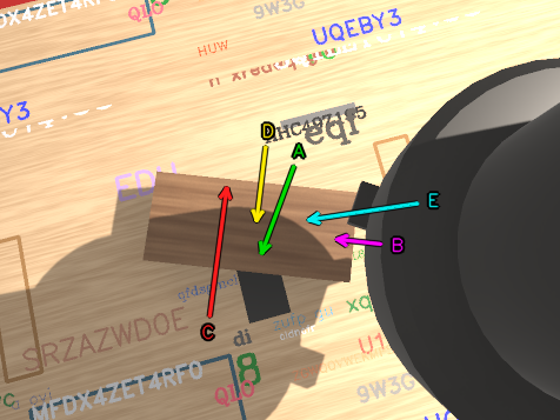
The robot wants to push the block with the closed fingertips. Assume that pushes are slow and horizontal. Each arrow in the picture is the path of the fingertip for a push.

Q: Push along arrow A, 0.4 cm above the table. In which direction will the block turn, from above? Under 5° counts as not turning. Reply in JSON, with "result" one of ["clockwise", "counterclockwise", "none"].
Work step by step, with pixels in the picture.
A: The push goes from (293, 166) to (261, 252).
In the picture, it goes mostly down.
The center of mass is at (254, 229).
The push's line passes right of the center of mass.
Pushing down, right of the center of mass, turns it clockwise.
Answer: {"result": "clockwise"}
